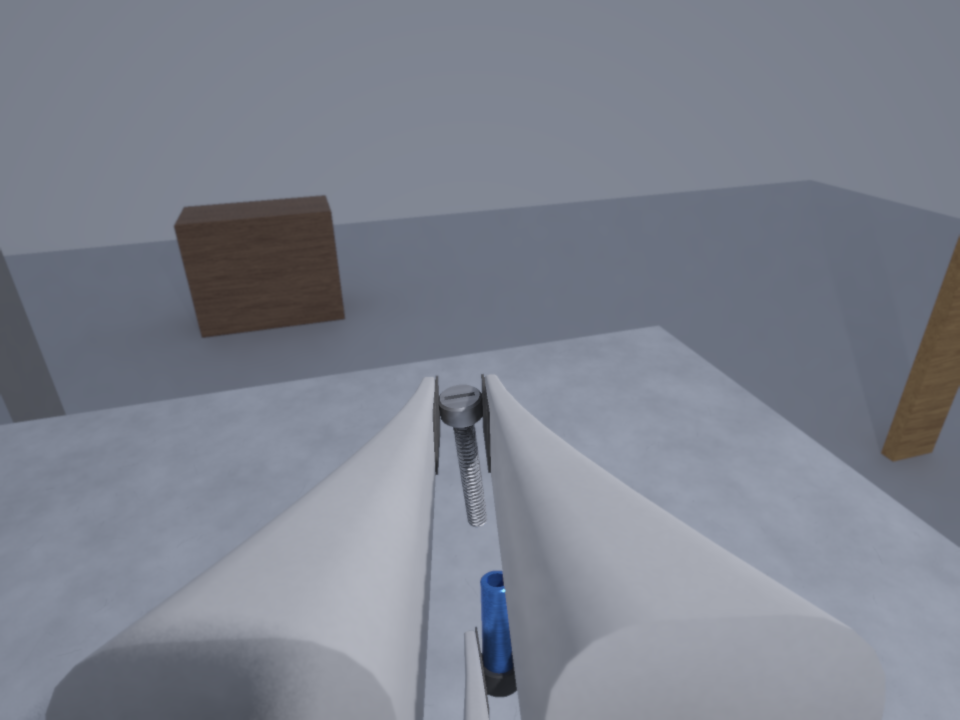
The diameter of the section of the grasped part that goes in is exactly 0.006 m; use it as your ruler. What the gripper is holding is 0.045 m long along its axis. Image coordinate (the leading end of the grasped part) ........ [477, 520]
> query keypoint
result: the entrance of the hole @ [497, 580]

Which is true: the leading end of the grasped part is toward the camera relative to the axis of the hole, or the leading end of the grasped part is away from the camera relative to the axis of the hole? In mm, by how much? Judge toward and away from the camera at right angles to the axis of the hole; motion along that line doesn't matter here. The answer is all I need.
4.2 mm away
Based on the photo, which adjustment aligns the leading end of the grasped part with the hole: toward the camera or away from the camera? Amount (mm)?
4.2 mm toward
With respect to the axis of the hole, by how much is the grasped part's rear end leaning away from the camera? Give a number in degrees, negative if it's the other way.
-16.5
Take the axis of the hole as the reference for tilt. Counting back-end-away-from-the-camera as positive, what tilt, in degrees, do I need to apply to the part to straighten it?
16.5 degrees
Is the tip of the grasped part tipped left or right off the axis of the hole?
right
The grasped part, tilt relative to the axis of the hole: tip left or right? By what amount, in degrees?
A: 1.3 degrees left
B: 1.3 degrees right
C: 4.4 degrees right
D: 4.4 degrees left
C
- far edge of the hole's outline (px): [497, 573]
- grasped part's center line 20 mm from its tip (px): [470, 470]
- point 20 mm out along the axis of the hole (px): [496, 520]
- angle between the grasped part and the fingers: 73.8 degrees
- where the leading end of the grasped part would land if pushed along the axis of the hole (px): [479, 571]
